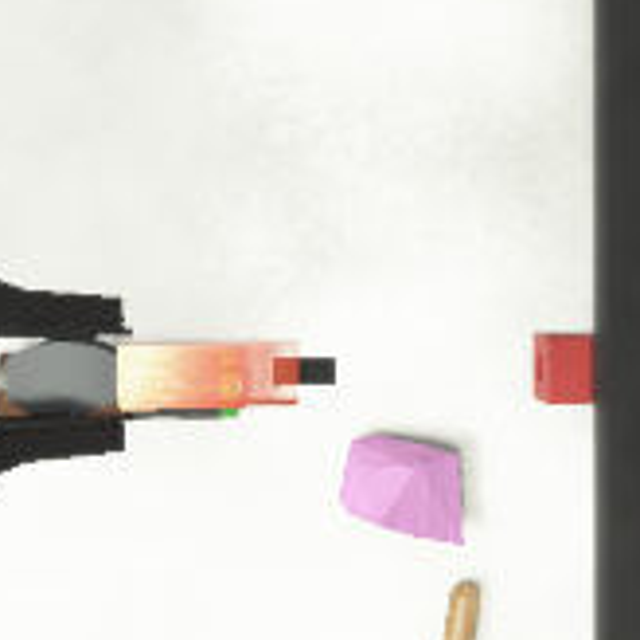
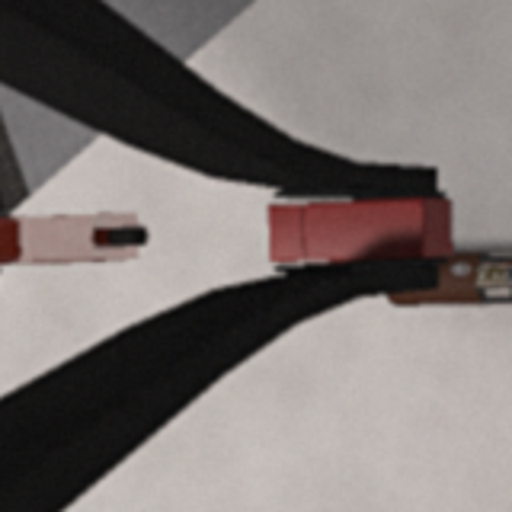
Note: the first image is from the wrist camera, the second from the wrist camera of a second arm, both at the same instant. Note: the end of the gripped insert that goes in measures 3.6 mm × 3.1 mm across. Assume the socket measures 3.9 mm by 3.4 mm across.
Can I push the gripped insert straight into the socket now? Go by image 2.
Yes. It's lined up and straight, so guide it straight in.
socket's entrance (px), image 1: (539,367)
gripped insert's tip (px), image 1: (335,370)
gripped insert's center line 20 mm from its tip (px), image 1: (165,373)
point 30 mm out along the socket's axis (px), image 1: (292,371)
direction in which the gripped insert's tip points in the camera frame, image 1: [0.99, -0.01, 0.13]
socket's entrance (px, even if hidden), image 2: (287,231)
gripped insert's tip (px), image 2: (141,236)
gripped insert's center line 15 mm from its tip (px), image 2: (58,238)
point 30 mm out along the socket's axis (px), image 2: (112,237)
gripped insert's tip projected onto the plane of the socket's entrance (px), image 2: (288,231)
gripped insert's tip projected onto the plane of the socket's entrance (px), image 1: (539,367)
